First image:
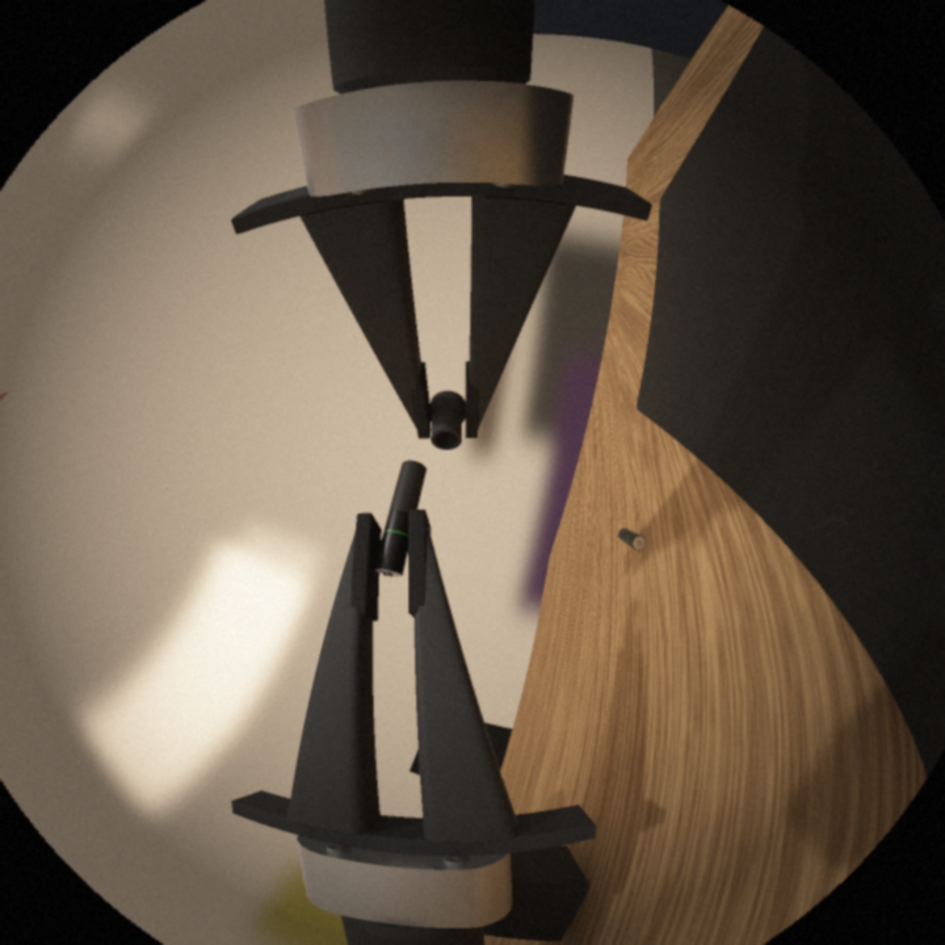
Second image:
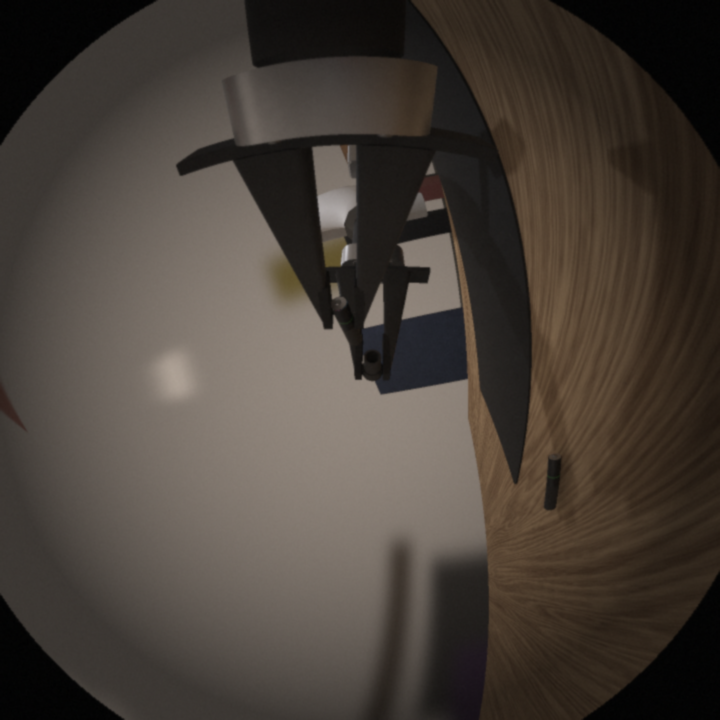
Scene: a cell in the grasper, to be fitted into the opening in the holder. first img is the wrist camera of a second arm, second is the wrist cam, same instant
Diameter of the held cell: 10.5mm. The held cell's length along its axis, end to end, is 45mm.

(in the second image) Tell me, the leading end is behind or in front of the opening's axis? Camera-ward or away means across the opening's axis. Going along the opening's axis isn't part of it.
behind
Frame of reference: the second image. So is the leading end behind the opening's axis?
yes
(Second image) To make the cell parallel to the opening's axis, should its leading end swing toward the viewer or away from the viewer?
toward
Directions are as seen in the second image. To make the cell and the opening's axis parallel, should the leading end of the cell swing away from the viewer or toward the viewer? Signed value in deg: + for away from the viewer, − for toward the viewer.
-7
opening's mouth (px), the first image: (446, 440)
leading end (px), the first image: (414, 466)
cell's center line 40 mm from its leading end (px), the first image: (390, 562)
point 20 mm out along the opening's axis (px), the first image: (445, 477)
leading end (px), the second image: (355, 339)
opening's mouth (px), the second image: (372, 356)
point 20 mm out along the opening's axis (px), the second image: (372, 341)
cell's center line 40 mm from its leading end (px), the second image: (340, 307)
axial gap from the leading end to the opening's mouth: 17 mm
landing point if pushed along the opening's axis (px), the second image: (356, 353)
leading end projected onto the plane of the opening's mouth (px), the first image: (417, 435)
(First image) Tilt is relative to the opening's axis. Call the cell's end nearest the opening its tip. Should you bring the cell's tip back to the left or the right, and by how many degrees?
The left, 8°
